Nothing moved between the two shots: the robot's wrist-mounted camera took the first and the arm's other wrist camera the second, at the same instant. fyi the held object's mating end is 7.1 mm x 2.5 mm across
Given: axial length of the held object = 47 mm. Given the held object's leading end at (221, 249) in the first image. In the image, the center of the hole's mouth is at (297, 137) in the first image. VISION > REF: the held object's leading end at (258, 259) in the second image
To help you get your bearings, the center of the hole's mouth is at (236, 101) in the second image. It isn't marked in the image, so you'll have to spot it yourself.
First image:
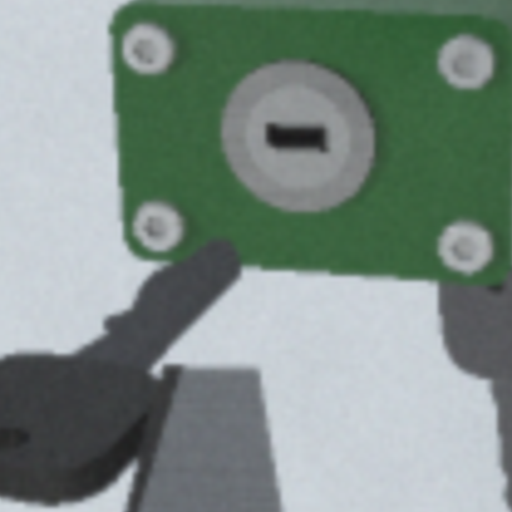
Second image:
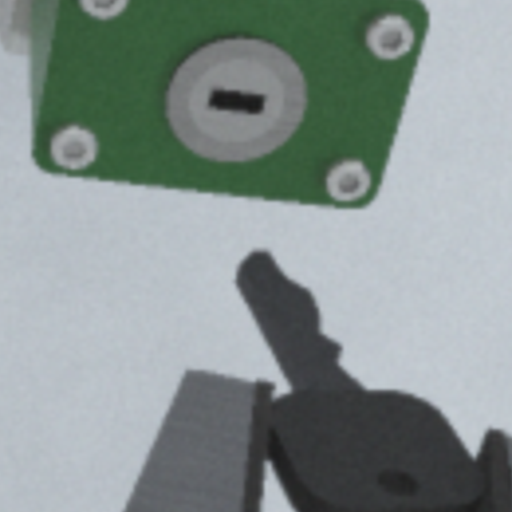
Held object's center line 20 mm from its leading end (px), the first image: (132, 335)
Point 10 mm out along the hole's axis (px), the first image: (274, 163)
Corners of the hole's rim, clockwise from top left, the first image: (266, 123), (328, 126), (328, 151), (267, 148)
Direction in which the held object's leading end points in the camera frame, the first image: [0.33, -0.47, 0.81]
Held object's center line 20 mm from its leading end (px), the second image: (313, 358)
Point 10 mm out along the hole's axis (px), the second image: (246, 138)
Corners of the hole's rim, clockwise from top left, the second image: (211, 87), (266, 94), (261, 115), (206, 107)
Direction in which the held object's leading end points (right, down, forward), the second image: [-0.34, -0.40, 0.85]
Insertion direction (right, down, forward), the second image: [-0.20, -0.45, 0.87]
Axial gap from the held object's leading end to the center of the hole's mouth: 39 mm
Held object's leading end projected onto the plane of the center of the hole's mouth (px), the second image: (217, 99)
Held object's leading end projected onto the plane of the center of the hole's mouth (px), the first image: (319, 137)
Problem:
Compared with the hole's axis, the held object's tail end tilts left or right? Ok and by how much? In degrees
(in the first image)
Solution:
7.5° left
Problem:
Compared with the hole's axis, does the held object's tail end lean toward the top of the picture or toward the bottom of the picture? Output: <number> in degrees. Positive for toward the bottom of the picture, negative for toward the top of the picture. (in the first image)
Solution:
4.1
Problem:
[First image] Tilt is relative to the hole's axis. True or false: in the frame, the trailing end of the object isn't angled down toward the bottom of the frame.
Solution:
False
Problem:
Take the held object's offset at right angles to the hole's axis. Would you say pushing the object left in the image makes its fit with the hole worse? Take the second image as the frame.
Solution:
Yes
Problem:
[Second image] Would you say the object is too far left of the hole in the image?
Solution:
Yes
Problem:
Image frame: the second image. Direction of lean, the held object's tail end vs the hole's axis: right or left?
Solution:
Right
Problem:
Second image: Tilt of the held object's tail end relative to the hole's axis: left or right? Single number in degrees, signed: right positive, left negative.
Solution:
8.5
